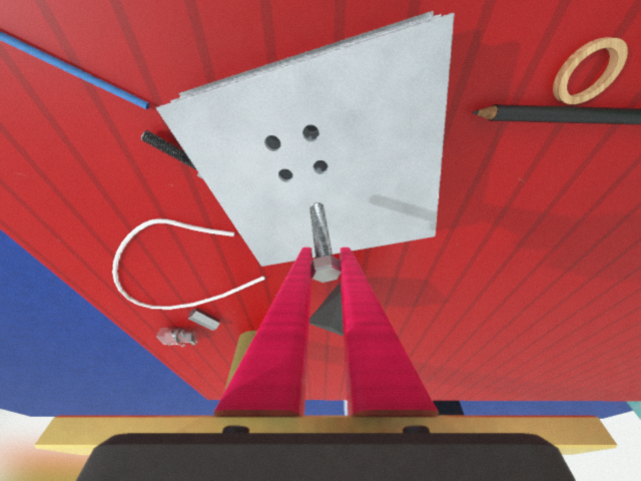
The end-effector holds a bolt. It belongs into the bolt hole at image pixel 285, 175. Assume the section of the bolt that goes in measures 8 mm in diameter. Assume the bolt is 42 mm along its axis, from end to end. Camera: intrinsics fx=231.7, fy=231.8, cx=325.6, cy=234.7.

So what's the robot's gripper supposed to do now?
Tilt the bolt's tail end 9.0 deg left and 7.1 deg toward the camera, pivoting on its leading end. Move the bolt 19.7 mm left and 2.9 mm toward the camera. Then slide it straight in.

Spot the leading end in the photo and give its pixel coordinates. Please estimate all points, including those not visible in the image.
(316, 207)

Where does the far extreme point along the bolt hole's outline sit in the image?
(285, 182)

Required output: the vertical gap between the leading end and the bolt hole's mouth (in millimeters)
22.3 mm

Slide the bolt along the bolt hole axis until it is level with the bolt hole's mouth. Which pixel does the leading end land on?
(317, 186)
